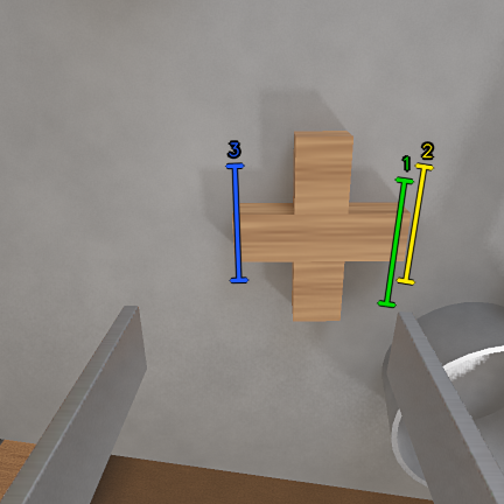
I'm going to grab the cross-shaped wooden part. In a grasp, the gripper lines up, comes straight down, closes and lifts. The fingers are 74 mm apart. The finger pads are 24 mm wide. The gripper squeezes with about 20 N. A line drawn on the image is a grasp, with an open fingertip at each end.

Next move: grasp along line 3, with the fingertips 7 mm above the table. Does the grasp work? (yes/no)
yes
